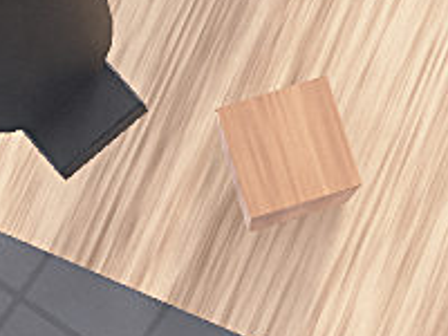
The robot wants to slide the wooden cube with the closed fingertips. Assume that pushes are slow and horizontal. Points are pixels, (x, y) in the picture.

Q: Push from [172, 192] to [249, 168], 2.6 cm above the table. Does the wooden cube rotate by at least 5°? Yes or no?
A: No
